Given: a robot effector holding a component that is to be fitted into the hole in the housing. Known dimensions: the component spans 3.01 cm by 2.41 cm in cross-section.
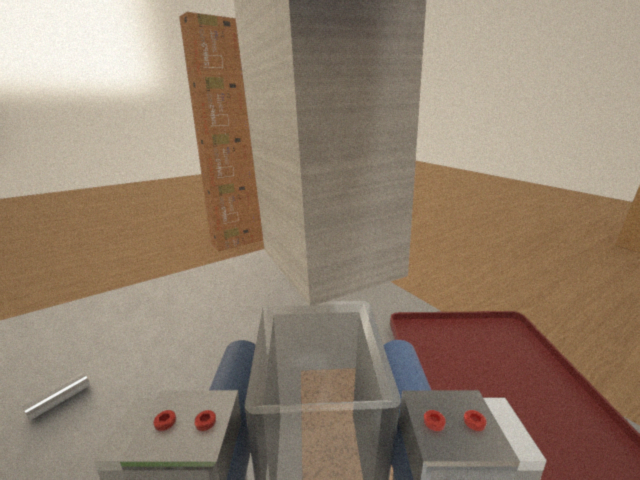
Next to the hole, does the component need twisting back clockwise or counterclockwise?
clockwise
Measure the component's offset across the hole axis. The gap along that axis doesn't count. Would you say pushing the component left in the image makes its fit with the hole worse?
No
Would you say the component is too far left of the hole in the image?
No
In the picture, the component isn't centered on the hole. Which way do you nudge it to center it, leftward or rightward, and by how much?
Leftward, 2.3 mm
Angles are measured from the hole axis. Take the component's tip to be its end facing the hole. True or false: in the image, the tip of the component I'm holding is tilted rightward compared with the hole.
True
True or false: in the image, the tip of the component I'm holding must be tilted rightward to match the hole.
False
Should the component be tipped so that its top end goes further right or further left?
right
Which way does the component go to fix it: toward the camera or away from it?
Toward the camera, 3.5 mm.
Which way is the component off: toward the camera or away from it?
Away from the camera, 3.5 mm.
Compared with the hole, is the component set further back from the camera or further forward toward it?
Further back
